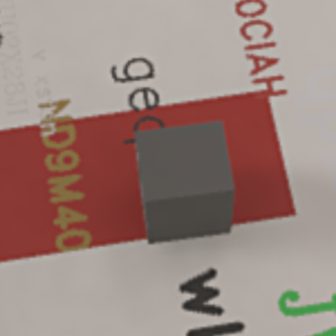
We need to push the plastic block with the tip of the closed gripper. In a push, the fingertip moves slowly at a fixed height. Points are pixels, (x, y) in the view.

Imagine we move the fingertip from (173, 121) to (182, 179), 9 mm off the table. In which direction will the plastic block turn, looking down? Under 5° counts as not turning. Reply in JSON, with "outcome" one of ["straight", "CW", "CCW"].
{"outcome": "straight"}

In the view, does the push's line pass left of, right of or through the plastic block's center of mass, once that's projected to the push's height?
Through it

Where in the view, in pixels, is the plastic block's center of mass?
(184, 184)

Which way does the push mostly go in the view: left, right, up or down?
down
